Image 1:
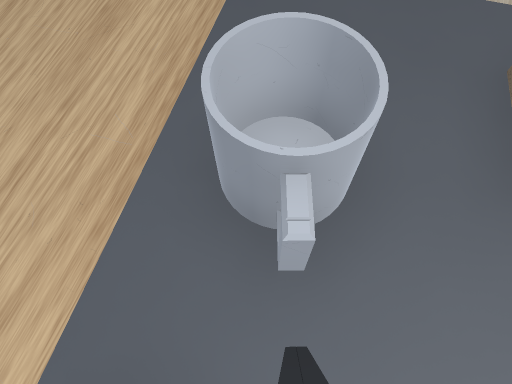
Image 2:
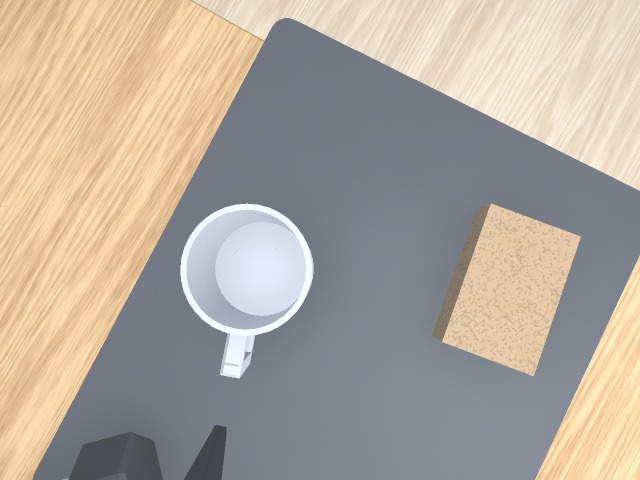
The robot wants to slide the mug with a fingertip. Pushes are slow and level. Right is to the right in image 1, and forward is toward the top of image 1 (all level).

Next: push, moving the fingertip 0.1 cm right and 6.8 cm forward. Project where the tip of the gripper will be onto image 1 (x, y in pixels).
(291, 187)

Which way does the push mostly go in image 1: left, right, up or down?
up

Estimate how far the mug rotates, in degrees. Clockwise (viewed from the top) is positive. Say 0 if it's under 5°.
0
